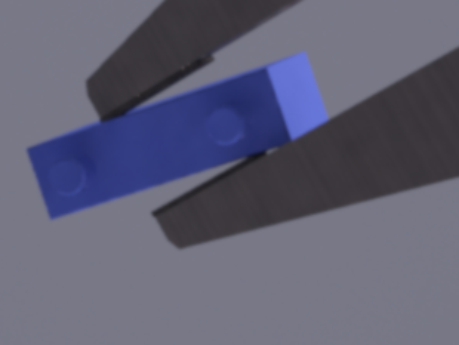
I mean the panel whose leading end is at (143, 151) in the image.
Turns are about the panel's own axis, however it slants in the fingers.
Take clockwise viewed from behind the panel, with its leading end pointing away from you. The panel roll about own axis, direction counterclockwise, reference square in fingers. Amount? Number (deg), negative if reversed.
+11
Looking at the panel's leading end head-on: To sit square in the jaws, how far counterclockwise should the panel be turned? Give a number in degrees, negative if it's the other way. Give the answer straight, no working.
+11
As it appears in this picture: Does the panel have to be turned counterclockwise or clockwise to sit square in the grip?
Counterclockwise
